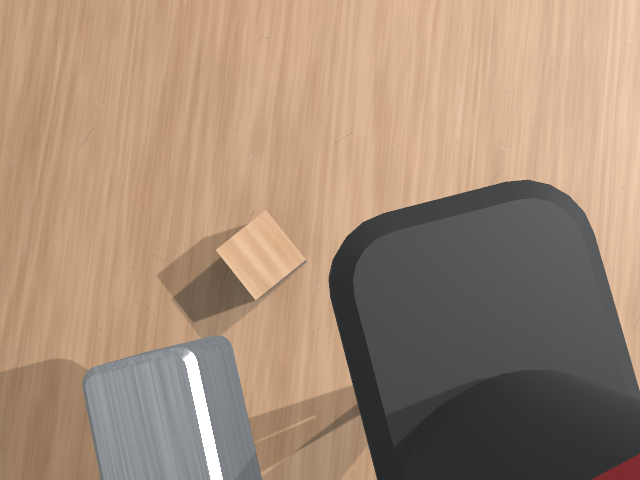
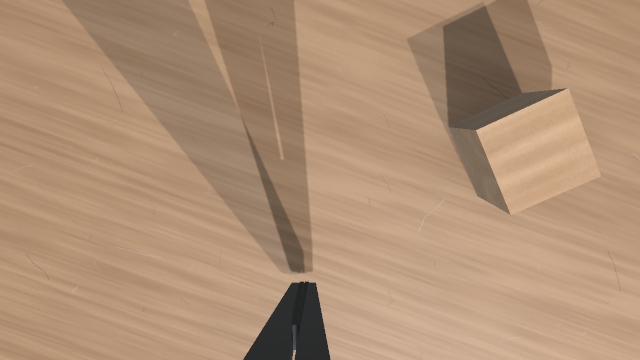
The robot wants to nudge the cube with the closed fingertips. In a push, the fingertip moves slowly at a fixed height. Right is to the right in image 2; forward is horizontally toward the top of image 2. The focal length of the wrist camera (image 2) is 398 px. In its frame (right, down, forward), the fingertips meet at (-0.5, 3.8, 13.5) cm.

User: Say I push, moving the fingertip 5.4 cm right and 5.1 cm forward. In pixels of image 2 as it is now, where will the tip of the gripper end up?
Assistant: (473, 143)

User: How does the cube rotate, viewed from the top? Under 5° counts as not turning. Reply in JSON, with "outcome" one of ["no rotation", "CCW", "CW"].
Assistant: {"outcome": "CW"}
